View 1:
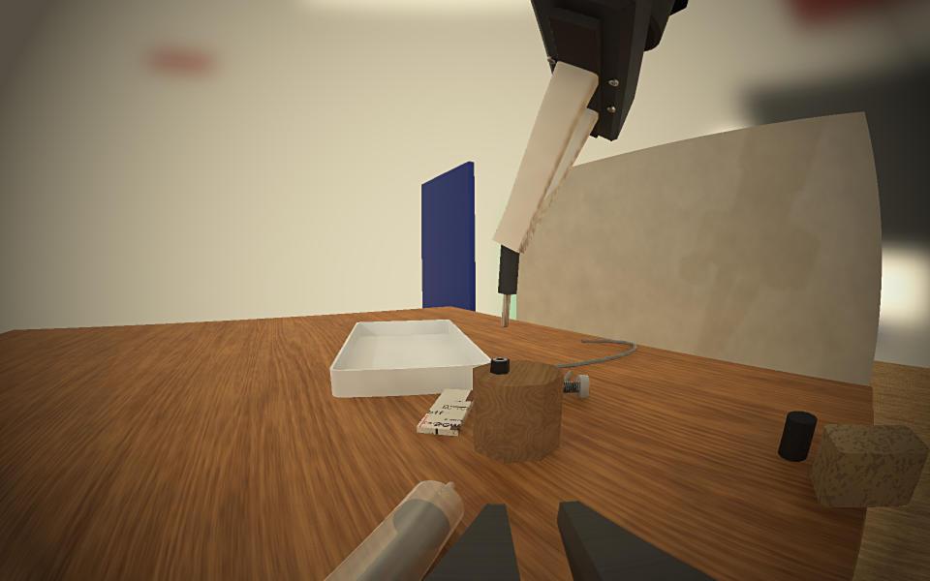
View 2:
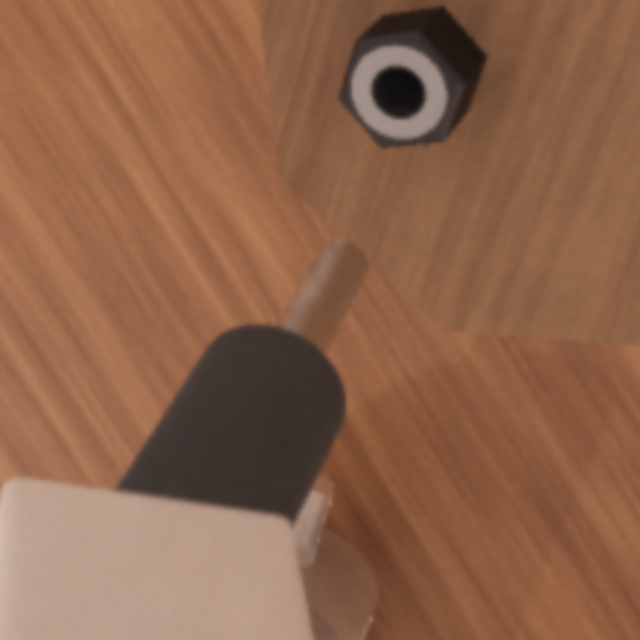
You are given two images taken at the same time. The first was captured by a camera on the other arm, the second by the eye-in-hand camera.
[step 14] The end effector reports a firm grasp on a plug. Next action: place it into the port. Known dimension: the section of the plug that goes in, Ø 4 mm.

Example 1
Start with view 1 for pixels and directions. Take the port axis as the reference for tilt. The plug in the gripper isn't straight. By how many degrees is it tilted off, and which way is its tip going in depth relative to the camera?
3°, tip away from the camera

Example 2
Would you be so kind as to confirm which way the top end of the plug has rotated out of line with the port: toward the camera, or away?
Toward

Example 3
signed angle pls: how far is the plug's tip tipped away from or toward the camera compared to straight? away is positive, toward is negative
+3°

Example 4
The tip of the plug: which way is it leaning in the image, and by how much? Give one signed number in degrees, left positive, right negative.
4°

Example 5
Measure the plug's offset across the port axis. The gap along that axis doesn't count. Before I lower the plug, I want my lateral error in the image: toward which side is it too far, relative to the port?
The right.

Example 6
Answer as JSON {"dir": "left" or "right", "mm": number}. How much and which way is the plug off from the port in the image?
{"dir": "right", "mm": 2.4}

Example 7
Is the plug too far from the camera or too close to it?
Too close to the camera, by 5.9 mm.

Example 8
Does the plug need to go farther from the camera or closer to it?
Farther from the camera, by 5.9 mm.

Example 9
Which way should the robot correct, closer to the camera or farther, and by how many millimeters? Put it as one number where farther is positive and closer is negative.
+5.9 mm
